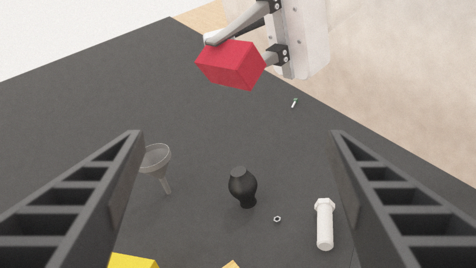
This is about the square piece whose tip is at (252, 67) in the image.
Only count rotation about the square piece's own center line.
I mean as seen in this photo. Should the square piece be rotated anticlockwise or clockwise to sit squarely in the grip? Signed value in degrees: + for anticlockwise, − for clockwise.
-23.6
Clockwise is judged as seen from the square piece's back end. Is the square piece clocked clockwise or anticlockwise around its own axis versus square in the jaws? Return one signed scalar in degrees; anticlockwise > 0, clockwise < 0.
-23.6
